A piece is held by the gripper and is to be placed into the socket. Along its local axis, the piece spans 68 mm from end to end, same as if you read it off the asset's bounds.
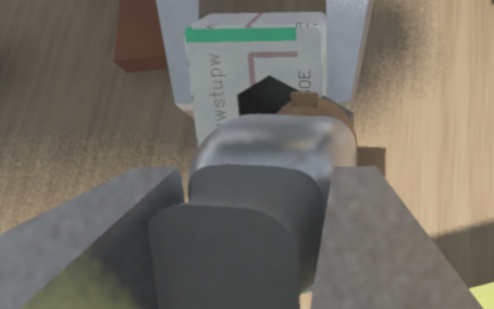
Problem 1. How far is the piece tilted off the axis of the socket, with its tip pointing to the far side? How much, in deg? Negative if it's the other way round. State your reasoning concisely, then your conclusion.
If it were straight, the piece would be seen about 21° from end-on
It's seen about 20° from end-on
Its rear end leans 21 - 20 = 1° to the near side, so its tip points to the far side
So: 1
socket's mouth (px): [272, 112]
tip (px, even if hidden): [326, 125]
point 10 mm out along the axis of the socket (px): [265, 126]
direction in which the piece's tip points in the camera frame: [0.14, -0.29, 0.95]
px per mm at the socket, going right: 4.0
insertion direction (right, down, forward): [0.01, -0.35, 0.94]
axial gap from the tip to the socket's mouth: 6.8 mm
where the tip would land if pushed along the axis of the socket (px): [327, 116]
